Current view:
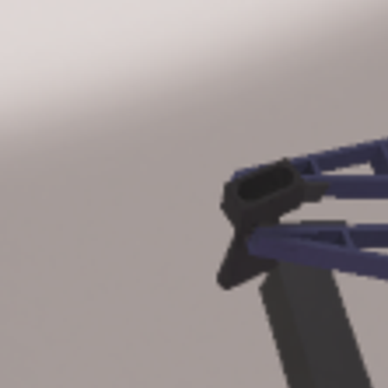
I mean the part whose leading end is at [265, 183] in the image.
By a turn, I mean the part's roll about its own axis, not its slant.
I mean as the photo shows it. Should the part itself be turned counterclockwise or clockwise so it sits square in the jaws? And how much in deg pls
Clockwise, 13°

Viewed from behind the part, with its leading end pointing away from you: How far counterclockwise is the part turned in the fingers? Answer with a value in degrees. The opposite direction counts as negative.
-13

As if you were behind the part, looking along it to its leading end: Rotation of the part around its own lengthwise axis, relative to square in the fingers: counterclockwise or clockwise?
Clockwise

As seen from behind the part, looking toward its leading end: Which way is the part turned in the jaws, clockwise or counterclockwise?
Clockwise
